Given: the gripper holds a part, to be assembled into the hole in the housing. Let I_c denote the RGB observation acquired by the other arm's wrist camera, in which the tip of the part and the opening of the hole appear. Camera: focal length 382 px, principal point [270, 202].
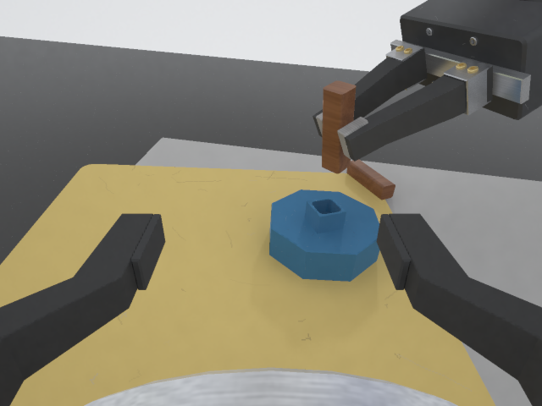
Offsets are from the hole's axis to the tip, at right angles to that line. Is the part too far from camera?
Yes
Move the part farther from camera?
No
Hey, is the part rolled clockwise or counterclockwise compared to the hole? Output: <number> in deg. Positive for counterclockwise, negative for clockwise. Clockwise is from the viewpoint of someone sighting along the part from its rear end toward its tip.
24
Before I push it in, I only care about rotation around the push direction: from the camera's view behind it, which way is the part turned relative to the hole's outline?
Counterclockwise
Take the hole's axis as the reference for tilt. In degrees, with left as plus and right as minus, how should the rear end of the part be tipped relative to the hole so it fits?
-6°
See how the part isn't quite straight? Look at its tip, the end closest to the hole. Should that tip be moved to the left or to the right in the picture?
Left
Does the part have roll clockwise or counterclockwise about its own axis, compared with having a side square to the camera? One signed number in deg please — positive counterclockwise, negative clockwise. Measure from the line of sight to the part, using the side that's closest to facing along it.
-36
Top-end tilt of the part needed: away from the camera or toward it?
The top end needs tilting 9° away from the camera.
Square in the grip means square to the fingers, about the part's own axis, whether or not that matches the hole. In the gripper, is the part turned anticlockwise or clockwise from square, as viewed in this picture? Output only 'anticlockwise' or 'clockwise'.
anticlockwise
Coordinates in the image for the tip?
[335, 165]
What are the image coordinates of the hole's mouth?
[326, 206]
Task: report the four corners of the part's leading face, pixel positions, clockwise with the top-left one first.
[320, 166], [333, 156], [351, 164], [338, 174]
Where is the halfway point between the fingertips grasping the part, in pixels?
[332, 137]
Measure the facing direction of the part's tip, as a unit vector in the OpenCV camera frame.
[0.07, 0.76, 0.64]
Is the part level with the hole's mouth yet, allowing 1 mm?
no
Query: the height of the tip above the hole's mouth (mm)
27.8
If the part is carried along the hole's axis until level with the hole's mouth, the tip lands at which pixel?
[329, 202]
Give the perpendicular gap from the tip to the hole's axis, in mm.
5.7
